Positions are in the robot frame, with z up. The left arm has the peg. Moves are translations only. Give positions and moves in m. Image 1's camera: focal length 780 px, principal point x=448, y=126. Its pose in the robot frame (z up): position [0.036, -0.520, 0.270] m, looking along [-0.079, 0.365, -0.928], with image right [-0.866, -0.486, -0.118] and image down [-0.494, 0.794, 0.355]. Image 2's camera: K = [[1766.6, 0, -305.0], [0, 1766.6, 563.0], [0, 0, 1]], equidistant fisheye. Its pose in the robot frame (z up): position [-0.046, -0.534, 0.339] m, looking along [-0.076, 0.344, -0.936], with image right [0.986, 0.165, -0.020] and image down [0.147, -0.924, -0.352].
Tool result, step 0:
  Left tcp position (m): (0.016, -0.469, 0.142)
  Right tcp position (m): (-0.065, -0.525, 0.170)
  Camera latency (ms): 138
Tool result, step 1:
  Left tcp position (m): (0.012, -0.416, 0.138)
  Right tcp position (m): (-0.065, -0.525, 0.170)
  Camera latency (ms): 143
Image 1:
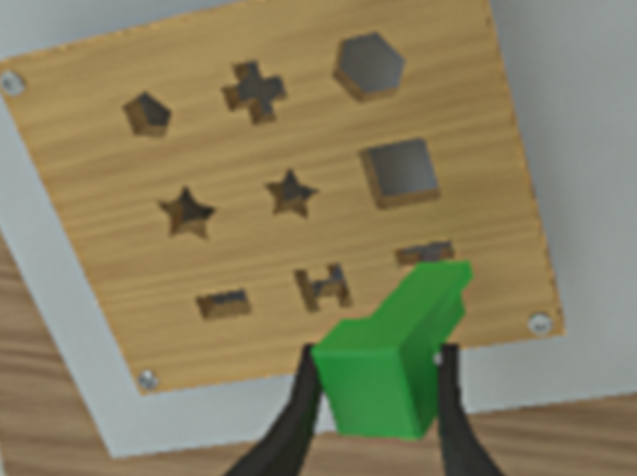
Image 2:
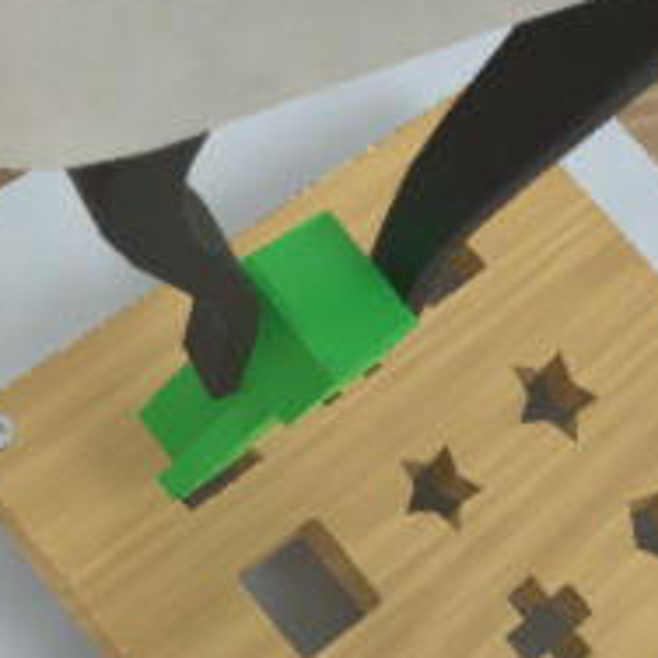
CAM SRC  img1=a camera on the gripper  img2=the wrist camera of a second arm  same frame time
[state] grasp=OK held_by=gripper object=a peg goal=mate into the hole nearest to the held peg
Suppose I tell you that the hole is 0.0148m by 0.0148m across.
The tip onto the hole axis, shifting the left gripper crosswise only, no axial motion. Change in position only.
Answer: (0.005, 0.004, 0.000)
